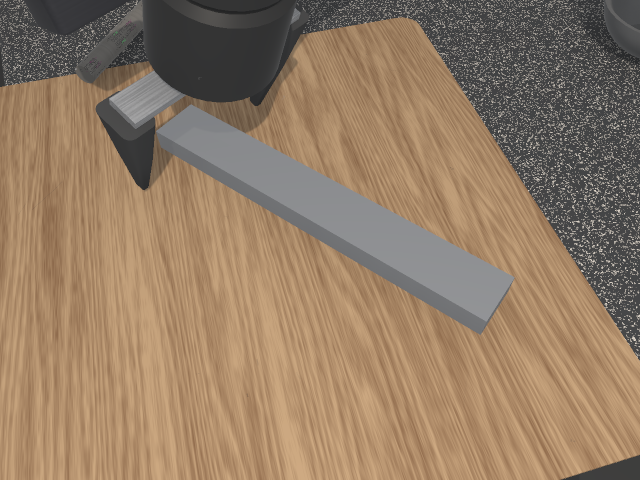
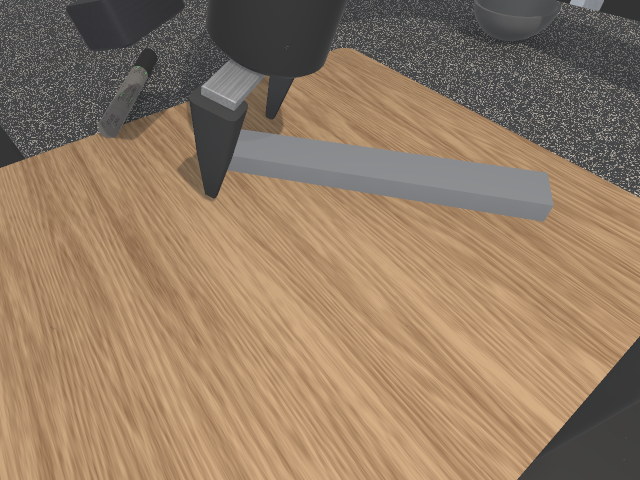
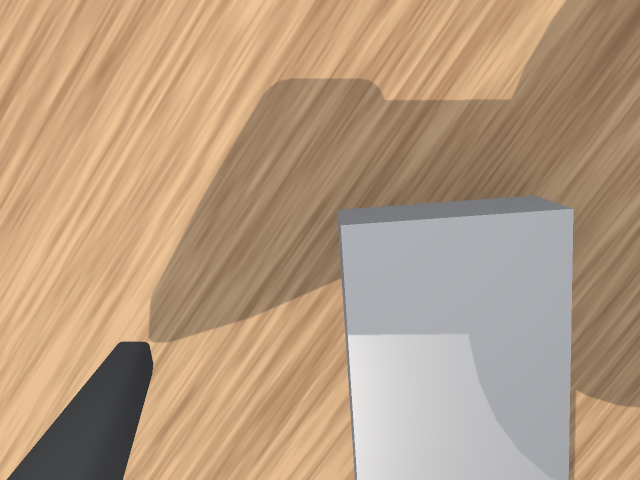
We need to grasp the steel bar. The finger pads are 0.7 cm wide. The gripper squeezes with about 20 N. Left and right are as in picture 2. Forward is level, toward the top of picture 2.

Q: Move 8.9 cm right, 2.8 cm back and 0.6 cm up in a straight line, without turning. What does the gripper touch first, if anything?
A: Nothing
